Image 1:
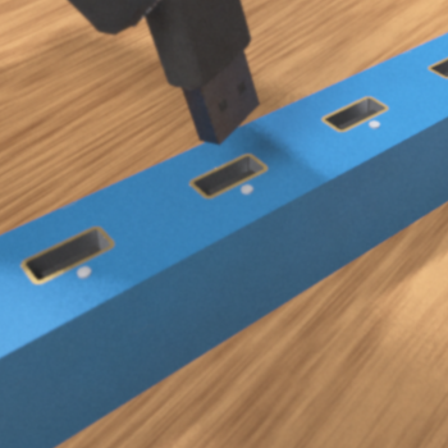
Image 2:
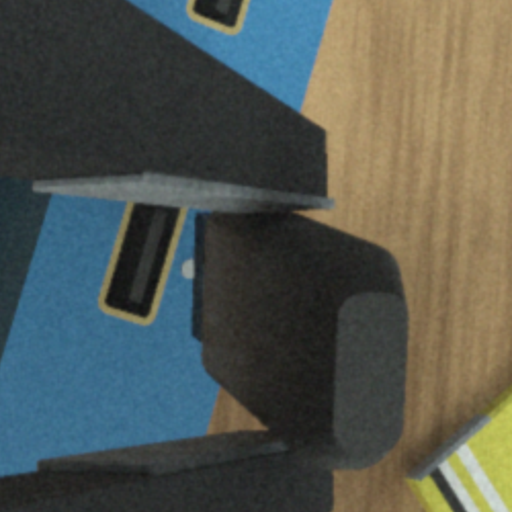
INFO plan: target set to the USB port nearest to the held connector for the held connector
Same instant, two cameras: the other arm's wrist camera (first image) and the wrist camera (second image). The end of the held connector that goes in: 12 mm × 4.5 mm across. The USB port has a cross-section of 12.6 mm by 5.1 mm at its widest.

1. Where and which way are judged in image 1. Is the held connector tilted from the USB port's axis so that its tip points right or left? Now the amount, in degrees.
right, 13°

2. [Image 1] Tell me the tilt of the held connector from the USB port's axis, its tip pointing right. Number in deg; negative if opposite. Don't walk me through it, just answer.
13

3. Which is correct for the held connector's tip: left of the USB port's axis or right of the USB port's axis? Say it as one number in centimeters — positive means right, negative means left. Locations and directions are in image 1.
0.06

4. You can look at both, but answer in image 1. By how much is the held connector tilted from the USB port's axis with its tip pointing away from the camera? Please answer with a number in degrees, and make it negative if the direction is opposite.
-2

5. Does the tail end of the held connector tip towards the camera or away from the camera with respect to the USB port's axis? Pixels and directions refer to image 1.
away

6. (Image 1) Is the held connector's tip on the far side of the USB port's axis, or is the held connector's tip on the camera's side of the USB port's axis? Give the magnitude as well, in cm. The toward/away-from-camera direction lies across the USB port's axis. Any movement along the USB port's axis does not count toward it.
camera's side, 0.29 cm

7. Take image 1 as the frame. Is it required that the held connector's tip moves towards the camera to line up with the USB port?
no

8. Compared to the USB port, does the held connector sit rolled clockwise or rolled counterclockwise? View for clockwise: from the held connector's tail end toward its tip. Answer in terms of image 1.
counterclockwise

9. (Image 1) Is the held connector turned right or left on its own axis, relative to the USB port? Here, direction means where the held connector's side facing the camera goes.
right

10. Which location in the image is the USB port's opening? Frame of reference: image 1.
(229, 175)

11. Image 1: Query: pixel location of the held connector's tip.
(230, 123)

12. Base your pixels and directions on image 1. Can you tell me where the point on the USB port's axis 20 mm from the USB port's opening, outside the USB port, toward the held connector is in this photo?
(225, 80)

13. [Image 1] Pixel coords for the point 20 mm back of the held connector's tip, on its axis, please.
(197, 18)

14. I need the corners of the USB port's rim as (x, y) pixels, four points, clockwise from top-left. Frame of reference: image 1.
(192, 182), (248, 155), (265, 168), (208, 197)

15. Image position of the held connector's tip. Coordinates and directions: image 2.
(215, 274)

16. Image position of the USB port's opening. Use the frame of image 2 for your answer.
(143, 253)

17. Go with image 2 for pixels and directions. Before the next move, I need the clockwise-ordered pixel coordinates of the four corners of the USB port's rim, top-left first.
(138, 186), (182, 202), (147, 319), (103, 305)

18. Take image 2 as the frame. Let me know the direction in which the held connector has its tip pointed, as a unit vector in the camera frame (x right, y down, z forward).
[-0.22, -0.14, 0.97]

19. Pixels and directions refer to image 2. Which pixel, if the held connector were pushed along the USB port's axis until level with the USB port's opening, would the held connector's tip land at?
(163, 272)

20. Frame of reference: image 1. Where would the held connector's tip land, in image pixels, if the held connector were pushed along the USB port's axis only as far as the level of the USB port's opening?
(232, 185)
